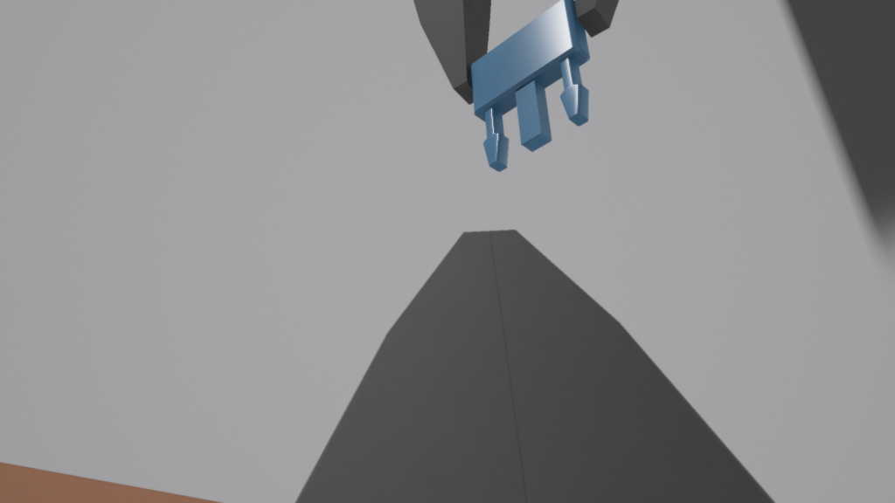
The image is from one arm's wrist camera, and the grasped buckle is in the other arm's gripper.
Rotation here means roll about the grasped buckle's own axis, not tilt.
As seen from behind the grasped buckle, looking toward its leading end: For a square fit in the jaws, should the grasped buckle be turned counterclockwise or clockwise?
Counterclockwise
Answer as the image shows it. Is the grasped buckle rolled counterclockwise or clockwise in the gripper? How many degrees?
6° counterclockwise
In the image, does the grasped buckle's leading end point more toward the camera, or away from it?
Toward
